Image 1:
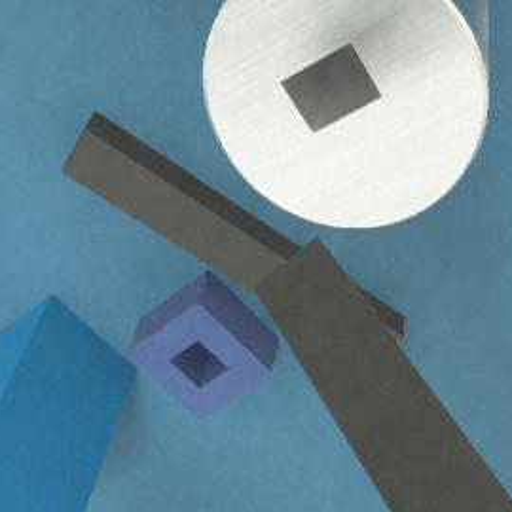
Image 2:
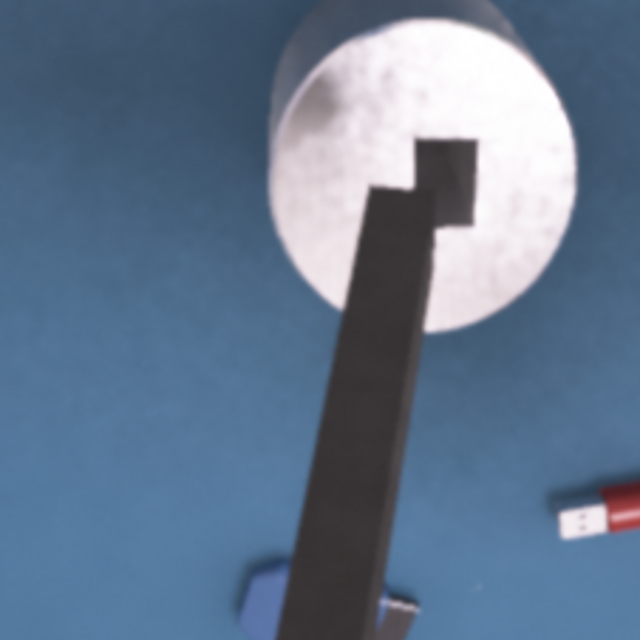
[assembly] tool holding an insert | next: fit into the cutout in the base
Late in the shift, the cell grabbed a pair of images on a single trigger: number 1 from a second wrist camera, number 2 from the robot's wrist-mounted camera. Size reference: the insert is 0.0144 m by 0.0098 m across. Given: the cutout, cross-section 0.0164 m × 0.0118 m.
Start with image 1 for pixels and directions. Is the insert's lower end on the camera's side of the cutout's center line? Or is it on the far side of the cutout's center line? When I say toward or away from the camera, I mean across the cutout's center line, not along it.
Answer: far side
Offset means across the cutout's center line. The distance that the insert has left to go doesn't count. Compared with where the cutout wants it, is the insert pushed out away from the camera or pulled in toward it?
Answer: Pushed out
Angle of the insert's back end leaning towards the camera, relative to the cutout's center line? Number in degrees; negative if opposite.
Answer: 9
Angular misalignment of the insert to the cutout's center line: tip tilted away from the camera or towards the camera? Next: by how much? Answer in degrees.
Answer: away, 9°
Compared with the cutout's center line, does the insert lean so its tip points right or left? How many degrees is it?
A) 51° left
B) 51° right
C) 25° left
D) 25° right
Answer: C
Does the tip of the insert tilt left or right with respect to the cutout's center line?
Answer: left
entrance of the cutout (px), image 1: (331, 89)
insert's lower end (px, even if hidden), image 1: (299, 279)
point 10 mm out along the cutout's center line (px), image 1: (325, 112)
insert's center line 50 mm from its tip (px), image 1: (411, 444)
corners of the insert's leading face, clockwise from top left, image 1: (256, 285), (315, 239), (341, 272), (283, 317)
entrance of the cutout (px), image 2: (445, 184)
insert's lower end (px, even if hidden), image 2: (403, 223)
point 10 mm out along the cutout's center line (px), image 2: (451, 201)
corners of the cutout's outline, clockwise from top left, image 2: (413, 137), (479, 137), (475, 228), (412, 229)
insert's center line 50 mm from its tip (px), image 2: (353, 498)
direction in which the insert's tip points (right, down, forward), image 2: [0.13, -0.86, 0.49]
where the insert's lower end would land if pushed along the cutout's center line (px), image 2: (383, 136)
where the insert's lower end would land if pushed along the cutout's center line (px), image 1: (326, 156)
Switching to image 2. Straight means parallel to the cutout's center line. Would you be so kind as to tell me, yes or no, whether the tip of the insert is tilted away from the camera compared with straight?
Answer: No
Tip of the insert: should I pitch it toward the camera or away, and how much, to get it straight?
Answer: Away, 20°
